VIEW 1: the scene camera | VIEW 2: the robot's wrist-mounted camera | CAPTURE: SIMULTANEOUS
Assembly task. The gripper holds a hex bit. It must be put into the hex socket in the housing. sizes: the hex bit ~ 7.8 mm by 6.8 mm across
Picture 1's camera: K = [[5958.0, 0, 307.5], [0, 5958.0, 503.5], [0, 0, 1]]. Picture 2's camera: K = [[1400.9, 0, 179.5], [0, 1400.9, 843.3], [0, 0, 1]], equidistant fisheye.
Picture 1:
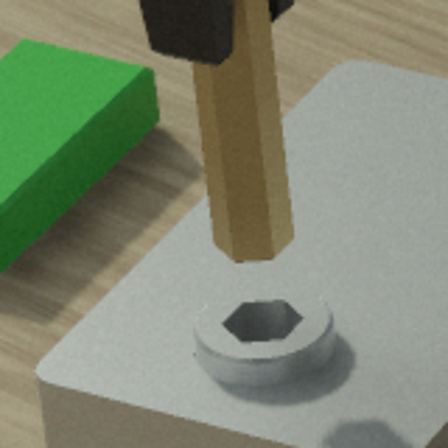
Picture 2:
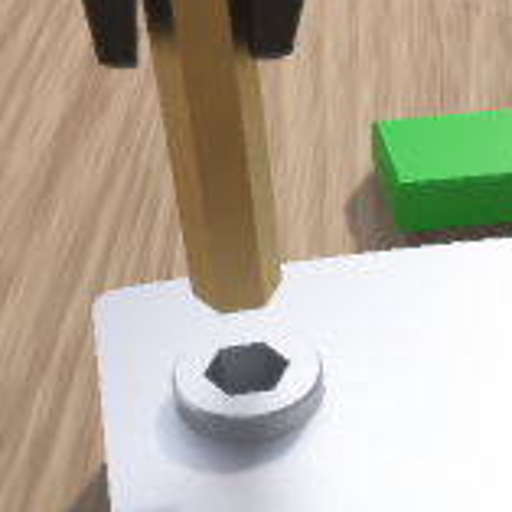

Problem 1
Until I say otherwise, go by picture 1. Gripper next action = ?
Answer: It's lined up and straight, so push it straight in.
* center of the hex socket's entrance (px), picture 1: [262, 321]
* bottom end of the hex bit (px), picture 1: [254, 244]
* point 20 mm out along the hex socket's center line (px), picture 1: [243, 146]
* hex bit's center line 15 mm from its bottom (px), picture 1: [239, 112]
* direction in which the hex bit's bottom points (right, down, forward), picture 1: [0.09, 0.80, 0.59]
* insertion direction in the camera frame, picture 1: [0.09, 0.81, 0.58]
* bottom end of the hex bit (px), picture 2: [237, 291]
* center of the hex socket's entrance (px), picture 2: [246, 368]
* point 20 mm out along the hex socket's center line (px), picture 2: [223, 184]
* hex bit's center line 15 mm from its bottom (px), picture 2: [217, 145]
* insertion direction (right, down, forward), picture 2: [0.12, 0.50, 0.86]
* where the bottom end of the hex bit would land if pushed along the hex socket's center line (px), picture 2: [247, 368]
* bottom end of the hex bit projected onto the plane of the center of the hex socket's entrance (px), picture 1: [263, 320]
